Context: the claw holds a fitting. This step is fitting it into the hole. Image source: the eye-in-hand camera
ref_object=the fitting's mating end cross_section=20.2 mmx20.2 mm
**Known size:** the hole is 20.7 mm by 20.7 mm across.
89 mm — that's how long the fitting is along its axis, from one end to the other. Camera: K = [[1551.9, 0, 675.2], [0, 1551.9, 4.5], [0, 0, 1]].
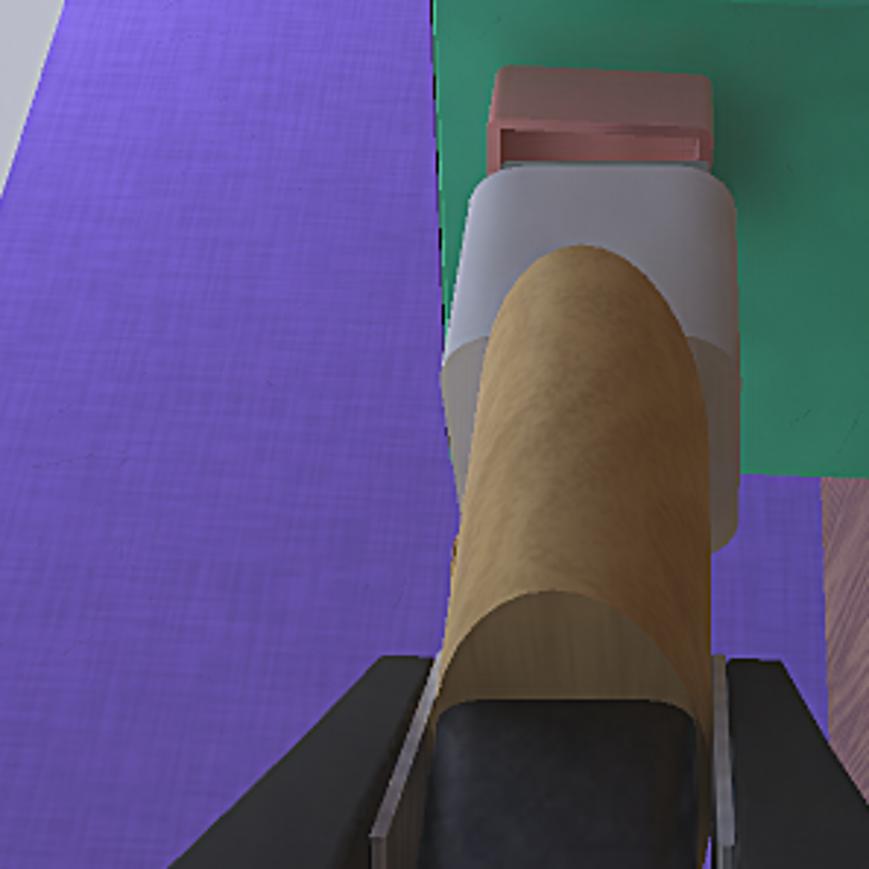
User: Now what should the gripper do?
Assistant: Turn the fitting 4° clockwise, as seen from its tail end. Shift the fitting 1 mm left and 5 mm farther from the camera. Then guide it straight in.
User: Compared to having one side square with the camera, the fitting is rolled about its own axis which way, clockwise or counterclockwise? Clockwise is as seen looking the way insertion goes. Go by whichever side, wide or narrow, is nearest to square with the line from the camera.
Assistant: counterclockwise
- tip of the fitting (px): [609, 232]
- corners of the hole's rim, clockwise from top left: [500, 128], [700, 138], [687, 282], [501, 273]
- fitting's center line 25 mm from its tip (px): [596, 430]
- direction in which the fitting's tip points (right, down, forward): [0.01, -0.58, 0.81]
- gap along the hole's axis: 9 mm
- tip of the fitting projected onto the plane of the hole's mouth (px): [612, 176]
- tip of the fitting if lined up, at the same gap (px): [593, 264]
